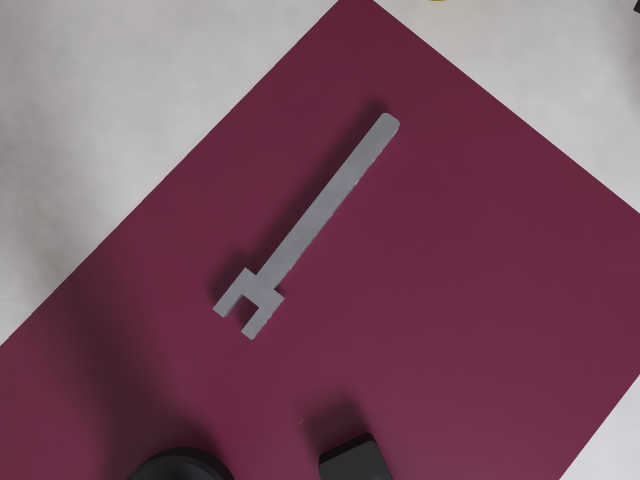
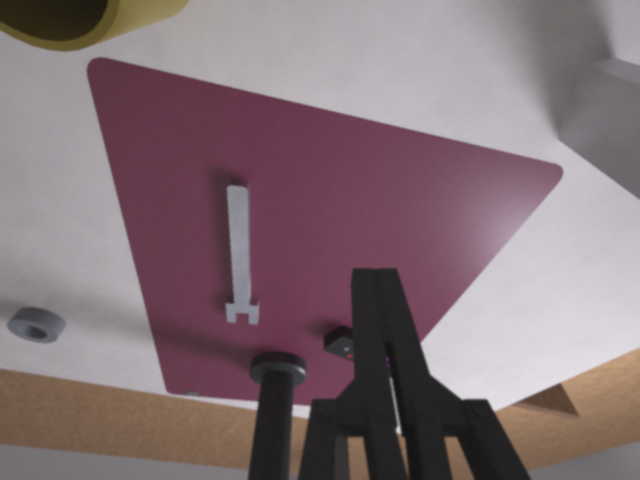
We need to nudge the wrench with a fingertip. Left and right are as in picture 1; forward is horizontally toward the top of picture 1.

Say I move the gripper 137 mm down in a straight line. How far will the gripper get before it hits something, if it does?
All the way
